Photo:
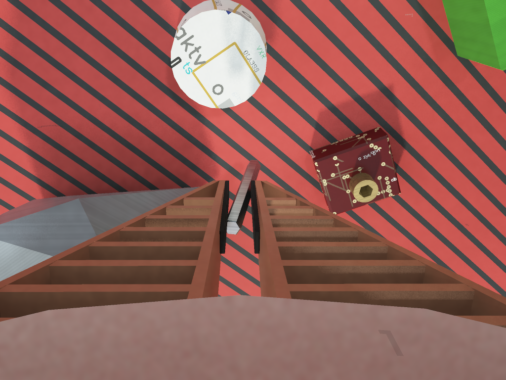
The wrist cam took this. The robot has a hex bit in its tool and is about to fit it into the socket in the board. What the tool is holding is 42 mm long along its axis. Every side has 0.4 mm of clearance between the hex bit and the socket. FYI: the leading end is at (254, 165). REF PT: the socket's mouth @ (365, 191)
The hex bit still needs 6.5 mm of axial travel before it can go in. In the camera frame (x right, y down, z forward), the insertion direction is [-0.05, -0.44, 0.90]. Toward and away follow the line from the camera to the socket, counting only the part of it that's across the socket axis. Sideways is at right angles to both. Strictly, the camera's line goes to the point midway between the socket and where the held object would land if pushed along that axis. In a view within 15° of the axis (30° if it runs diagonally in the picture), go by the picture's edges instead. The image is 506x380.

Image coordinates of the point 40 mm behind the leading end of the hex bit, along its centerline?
(233, 224)
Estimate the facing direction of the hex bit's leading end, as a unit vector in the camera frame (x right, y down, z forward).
[0.14, -0.43, 0.89]
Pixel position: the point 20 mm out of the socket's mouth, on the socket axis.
(383, 218)
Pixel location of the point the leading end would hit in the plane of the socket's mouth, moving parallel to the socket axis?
(253, 158)
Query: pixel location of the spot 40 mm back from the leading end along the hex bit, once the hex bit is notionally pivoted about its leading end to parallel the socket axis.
(262, 226)
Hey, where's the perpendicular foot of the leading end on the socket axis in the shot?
(371, 199)
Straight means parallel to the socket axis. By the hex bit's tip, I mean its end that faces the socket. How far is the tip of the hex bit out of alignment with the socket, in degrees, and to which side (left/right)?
10 degrees, right
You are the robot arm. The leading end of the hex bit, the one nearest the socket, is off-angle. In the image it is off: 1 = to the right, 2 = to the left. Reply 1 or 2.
1
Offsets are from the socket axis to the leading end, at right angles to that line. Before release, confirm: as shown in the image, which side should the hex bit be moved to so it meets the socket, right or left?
Right
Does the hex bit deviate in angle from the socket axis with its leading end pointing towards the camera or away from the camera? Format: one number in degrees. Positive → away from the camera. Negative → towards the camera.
+5
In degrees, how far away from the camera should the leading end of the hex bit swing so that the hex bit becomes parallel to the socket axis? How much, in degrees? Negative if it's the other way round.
-5
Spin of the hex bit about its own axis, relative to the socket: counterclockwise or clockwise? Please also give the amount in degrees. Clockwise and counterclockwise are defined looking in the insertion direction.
Clockwise, 21°
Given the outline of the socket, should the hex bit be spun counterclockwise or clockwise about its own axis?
Counterclockwise
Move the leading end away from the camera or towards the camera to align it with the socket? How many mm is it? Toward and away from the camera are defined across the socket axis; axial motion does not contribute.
Away, 29.6 mm
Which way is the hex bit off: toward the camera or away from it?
Toward the camera, 29.6 mm.
